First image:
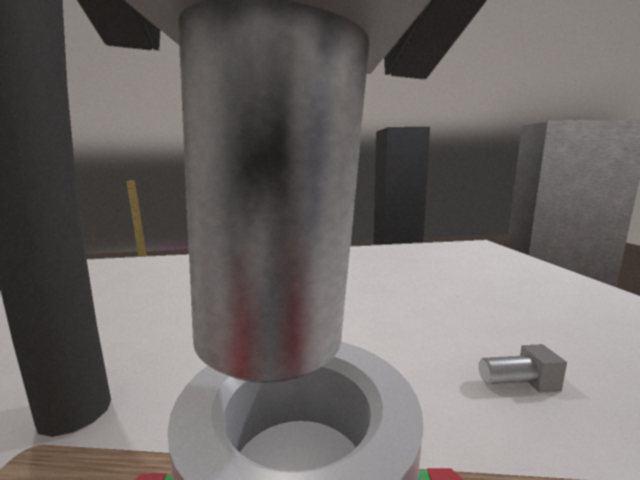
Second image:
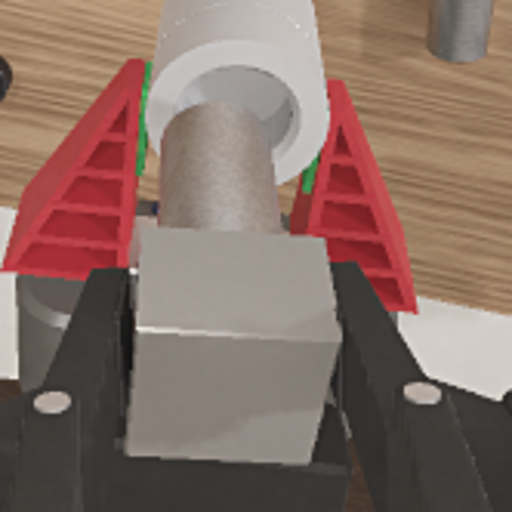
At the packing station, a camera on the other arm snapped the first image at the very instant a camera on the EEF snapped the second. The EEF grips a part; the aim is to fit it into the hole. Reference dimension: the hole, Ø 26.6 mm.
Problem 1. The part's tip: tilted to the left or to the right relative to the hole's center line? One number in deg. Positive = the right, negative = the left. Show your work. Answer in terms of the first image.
Tip at (269, 343)
50 mm back along its center line: (277, 18)
If it were straight, that would be at (259, 21)
The difference has a component of 18.8 px to the right
At about 7.34 px/mm, that's 18.8 / 7.34 = 2.6 mm
Its back end leans asin(2.6 / 50) = 3° that way, so its tip points to the left
=> -3
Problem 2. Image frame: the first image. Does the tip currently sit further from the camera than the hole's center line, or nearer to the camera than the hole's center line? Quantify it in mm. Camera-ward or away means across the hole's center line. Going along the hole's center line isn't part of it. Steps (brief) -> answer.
The first image: tip at (269, 343), hole at (298, 397)
The second image: tip at (215, 141), hole at (237, 120)
Let g be the gap along the axis, d the offset away from the first image's camera, and s the offset to the right in the first image
s ≈ -5.0 mm
In the first image it looks 9.0 mm out along the axis: 0.78 g + 0.62 d + 0.03 s = 9.0
In the second image it looks 4.9 mm out along the axis: 0.55 g - 0.83 d + 0.03 s = 4.9
Solving: g = 10.9 mm, d = 1.1 mm
=> 1.1 mm further
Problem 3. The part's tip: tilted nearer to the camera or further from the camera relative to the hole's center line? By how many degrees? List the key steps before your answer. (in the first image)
If it were straight, the part would be seen about 60° from end-on
It's seen about 58° from end-on
Its back end leans 60 - 58 = 2° nearer to the camera, so its tip points further from the camera
=> 2° further
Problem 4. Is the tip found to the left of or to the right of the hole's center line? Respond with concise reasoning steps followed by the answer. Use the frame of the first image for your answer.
Tip at (269, 343), hole at (298, 397)
Gap along the axis ≈ 10.8 mm
Pushed straight in, it lands at (270, 395)
Its miss has a component of 27.2 px to the left
Scale that way ≈ 5.46 px/mm
Offset = 27.2 / 5.46 = 5.0 mm
=> left
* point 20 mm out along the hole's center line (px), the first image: (297, 295)
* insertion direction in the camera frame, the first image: [-0.01, 0.97, 0.25]
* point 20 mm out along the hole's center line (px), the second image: (236, 170)
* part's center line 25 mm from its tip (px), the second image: (218, 214)
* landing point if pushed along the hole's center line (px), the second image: (216, 115)
